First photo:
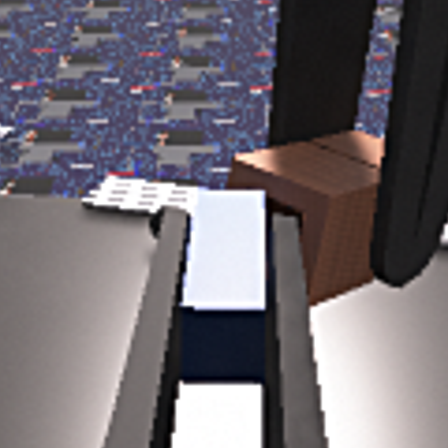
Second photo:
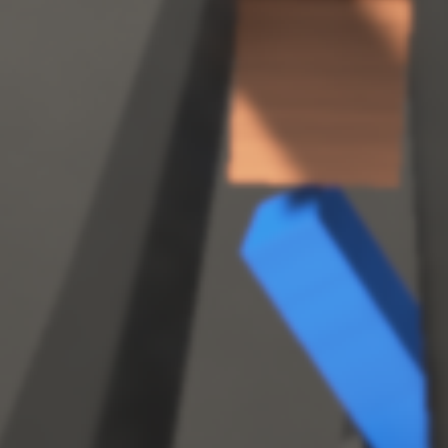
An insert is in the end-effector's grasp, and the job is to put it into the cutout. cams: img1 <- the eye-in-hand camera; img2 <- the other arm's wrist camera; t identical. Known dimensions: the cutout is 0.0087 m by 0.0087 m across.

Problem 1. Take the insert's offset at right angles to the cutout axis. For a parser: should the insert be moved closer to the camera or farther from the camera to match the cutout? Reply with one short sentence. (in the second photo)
It should be moved farther from the camera.
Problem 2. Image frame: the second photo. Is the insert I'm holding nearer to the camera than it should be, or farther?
It's nearer than it should be.
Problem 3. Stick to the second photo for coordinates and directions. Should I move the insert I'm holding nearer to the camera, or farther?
I should move it farther.
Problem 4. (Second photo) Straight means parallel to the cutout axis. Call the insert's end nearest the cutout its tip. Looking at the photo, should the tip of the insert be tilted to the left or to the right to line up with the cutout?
To the right.
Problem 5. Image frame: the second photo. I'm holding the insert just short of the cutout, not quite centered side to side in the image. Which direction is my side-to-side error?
Leftward.
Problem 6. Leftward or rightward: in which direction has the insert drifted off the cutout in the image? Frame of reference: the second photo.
Leftward
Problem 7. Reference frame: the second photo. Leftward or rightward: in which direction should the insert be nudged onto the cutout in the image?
Rightward
